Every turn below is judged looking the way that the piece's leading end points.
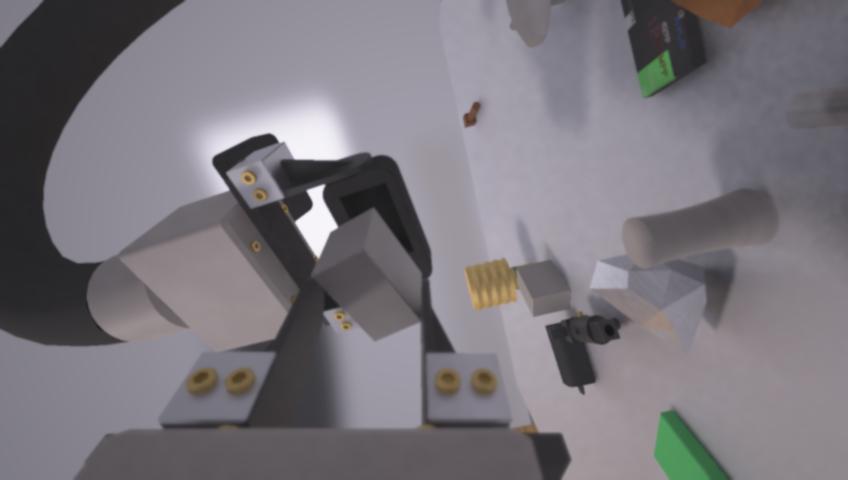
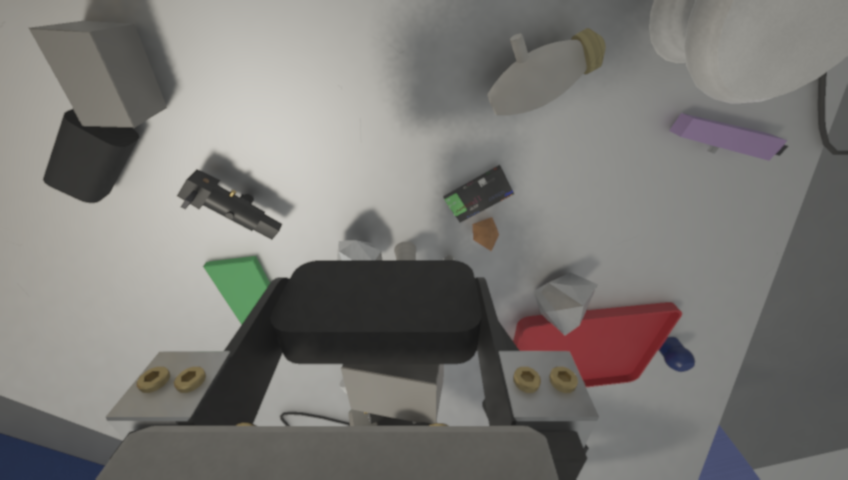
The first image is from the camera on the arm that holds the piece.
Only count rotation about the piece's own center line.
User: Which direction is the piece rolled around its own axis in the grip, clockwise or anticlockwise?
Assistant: Anticlockwise

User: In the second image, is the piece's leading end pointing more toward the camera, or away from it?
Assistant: Toward
